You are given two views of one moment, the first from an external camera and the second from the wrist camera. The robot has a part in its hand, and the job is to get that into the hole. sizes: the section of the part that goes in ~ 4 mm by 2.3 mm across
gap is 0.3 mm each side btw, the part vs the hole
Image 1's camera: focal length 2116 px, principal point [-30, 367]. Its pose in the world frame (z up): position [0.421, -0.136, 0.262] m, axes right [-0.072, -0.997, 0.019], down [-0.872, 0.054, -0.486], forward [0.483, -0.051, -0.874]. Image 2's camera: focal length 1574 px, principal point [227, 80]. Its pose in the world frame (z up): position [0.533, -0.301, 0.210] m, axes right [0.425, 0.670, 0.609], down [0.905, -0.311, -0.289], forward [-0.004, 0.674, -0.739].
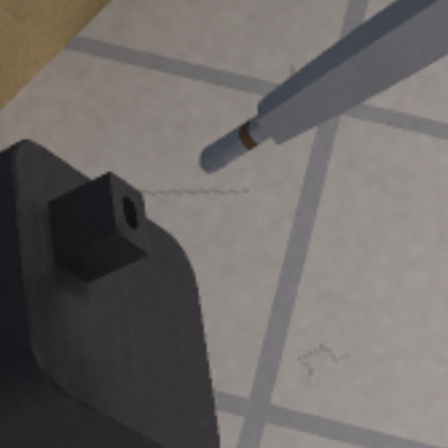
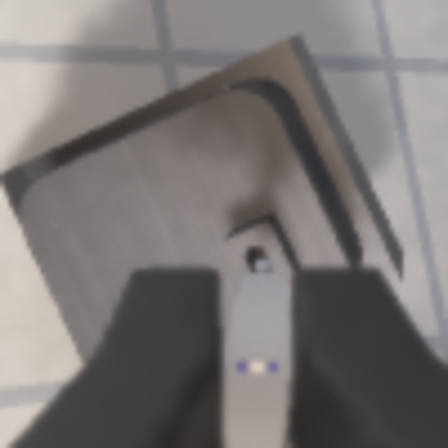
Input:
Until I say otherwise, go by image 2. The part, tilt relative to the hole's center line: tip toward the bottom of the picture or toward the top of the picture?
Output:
up
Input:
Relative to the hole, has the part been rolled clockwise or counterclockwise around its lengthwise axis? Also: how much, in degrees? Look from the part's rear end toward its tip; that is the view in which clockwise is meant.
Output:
Unclear from this view: probably between 34.0 degrees clockwise and 3.0 degrees clockwise. A closer look or another angle would help.
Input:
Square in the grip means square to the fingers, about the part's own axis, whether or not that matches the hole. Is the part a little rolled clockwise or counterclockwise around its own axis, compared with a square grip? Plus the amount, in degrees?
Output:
Can't tell exactly from this view: probably between 23.0 degrees clockwise and 8.0 degrees counterclockwise. I'd look again from closer, or from another side.
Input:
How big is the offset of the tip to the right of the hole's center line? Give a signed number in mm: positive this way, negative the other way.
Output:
2.0
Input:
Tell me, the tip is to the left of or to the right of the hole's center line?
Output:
right
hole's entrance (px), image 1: [130, 212]
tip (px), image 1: [205, 163]
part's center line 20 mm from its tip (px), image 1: [350, 71]
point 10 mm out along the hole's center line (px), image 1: [201, 178]
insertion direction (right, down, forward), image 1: [-0.78, 0.35, 0.52]
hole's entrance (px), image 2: [258, 262]
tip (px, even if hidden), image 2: [264, 273]
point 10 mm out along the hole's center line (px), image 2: [249, 275]
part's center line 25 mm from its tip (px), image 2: [261, 327]
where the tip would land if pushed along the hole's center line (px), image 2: [273, 257]
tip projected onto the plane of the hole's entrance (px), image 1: [120, 204]
